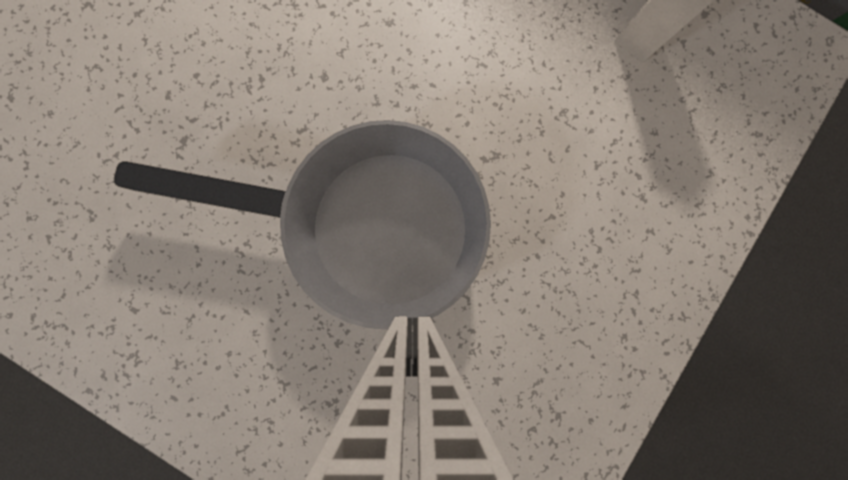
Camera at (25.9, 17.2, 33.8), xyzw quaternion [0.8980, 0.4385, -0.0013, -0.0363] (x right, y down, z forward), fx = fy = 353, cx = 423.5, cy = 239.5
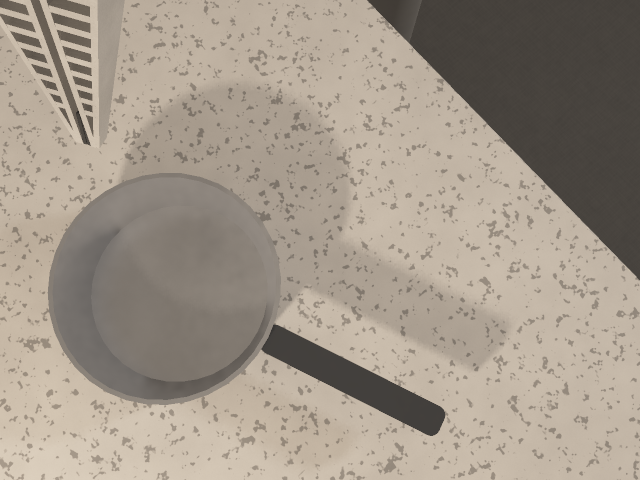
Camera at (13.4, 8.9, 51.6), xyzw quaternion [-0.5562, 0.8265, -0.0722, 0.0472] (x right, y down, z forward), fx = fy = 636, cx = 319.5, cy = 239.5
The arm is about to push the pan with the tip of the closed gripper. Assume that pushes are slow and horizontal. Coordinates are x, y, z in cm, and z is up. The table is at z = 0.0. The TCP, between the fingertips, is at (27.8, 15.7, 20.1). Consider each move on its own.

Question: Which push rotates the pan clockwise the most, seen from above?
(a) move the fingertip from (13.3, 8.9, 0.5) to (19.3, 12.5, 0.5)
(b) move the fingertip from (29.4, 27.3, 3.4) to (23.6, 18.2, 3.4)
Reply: (b)

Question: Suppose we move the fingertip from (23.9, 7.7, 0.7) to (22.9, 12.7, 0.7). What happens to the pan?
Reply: It slides along with almost no turn.

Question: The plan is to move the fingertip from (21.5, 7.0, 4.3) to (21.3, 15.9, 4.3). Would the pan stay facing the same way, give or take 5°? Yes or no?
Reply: Yes

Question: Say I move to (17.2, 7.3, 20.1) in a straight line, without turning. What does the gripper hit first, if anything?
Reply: Nothing

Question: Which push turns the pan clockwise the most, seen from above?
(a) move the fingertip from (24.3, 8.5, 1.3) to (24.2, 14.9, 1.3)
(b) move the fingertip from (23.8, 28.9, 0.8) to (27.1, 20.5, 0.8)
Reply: (b)
